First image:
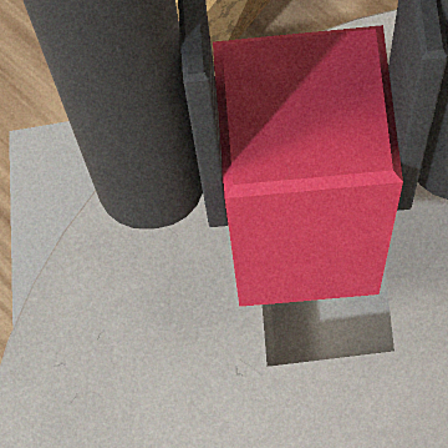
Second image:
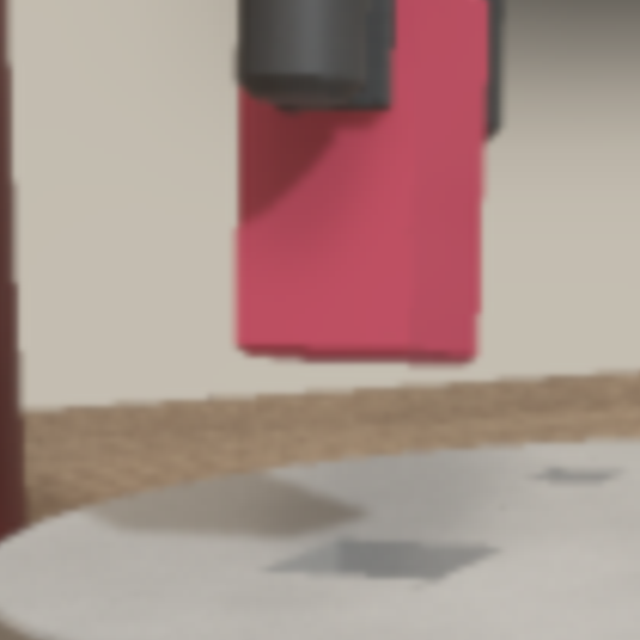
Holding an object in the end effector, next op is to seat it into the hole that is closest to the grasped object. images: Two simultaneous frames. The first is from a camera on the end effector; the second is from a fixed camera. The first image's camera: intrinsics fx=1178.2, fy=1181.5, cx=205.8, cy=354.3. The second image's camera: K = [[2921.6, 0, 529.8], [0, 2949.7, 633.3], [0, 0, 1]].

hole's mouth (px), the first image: (324, 298)
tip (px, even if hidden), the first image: (302, 238)
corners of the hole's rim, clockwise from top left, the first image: (257, 247), (380, 230), (394, 351), (267, 366)
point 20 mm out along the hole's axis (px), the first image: (305, 251)
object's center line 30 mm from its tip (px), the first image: (304, 133)
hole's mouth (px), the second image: (385, 559)
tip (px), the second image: (358, 360)
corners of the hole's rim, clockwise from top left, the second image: (259, 571), (337, 539), (507, 547), (437, 580)
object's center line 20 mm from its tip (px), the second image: (363, 151)
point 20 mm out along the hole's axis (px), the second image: (379, 354)
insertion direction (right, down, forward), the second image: [0.02, 0.98, 0.20]
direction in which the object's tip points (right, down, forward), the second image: [-0.03, 1.00, 0.06]
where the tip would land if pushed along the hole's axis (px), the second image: (364, 558)
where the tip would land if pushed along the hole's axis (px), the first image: (321, 284)
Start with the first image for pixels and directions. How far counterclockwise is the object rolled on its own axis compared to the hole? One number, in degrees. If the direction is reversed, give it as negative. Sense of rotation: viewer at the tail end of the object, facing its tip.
0
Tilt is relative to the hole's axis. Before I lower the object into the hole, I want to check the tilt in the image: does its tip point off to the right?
No
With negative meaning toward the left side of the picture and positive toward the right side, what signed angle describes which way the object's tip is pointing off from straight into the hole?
-9°
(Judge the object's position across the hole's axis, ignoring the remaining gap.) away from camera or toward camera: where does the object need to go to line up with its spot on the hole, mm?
toward camera, 2.2 mm
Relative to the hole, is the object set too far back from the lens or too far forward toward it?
Too far back from the lens, 2.2 mm.
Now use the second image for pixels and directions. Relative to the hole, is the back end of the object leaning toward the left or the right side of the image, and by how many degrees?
Toward the right side, 3 degrees
